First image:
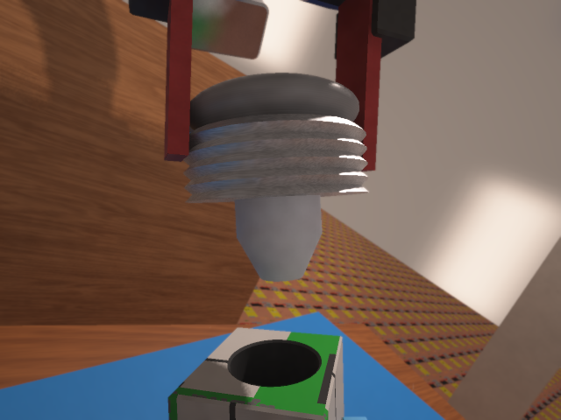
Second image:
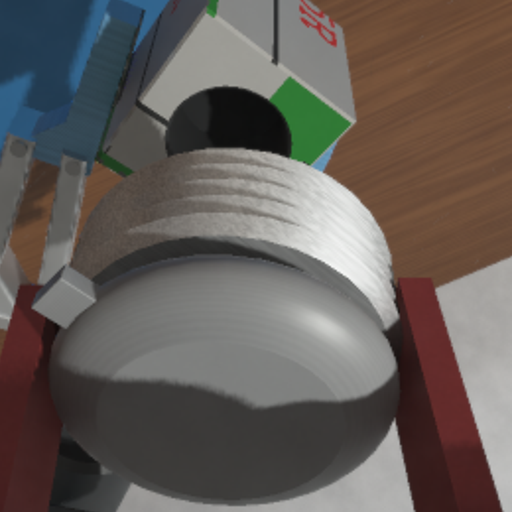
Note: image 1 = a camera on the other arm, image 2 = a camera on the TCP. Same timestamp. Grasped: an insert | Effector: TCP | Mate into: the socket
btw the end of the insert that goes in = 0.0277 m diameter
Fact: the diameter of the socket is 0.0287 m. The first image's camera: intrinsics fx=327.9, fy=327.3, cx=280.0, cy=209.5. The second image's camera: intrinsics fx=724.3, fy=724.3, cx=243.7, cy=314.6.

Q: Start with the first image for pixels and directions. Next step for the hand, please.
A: Shift the insert 3 mm to the left and 2 mm nearer to the camera. Then guide it straight in.
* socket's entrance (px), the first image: [274, 359]
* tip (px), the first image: [281, 276]
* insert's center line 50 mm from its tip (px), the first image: [273, 123]
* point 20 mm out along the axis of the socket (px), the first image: [272, 298]
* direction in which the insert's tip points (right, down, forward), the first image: [0.06, 1.00, 0.01]
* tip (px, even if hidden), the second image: [240, 208]
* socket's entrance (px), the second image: [228, 145]
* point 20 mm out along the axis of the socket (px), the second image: [223, 194]
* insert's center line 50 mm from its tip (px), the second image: [224, 387]
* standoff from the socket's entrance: 26 mm
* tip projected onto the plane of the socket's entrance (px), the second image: [244, 141]
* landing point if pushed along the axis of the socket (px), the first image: [284, 355]
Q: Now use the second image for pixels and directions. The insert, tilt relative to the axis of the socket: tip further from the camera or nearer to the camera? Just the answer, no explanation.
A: further
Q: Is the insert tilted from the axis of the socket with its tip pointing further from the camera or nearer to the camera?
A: further
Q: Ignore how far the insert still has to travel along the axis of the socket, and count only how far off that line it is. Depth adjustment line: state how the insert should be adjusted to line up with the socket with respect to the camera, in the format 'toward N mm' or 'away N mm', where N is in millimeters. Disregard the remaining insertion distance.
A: away 1 mm
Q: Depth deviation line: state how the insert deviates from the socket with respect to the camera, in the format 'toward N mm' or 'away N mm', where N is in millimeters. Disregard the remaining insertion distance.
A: toward 1 mm
